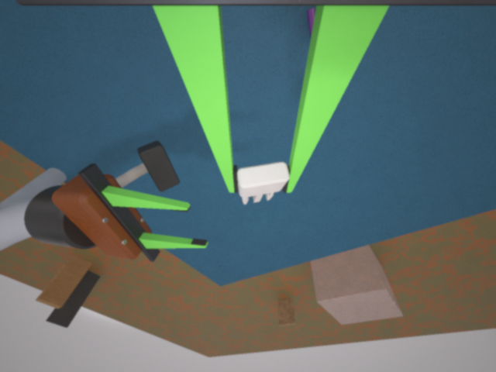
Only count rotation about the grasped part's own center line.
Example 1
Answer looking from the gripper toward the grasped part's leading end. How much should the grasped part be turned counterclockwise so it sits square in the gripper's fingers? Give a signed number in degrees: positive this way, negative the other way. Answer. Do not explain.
-11

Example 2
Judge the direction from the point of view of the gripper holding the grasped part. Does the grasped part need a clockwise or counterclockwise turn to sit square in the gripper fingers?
Clockwise
